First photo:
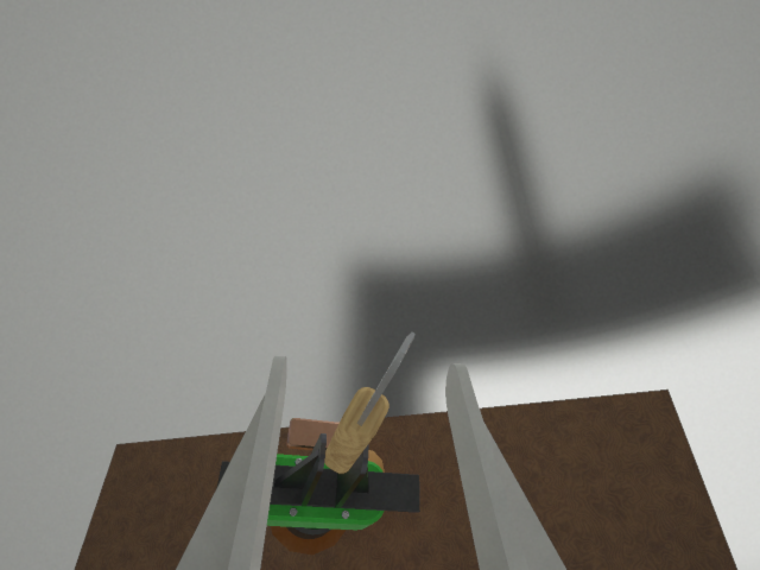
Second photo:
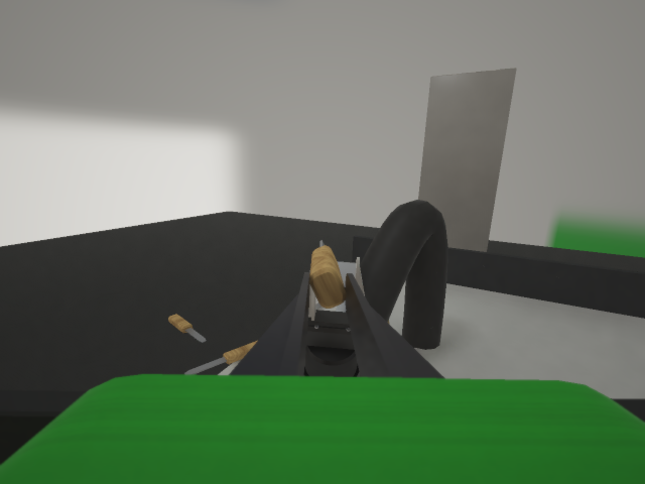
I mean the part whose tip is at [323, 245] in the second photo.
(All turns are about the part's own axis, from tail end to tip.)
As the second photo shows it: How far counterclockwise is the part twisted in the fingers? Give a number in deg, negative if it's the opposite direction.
26
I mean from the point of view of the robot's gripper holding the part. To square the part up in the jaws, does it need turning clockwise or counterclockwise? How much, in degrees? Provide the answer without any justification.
clockwise, 26°
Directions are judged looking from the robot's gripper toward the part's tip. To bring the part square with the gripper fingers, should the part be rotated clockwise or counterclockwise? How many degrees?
clockwise, 26°
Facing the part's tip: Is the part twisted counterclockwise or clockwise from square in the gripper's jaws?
clockwise
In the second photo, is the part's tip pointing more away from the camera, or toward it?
away
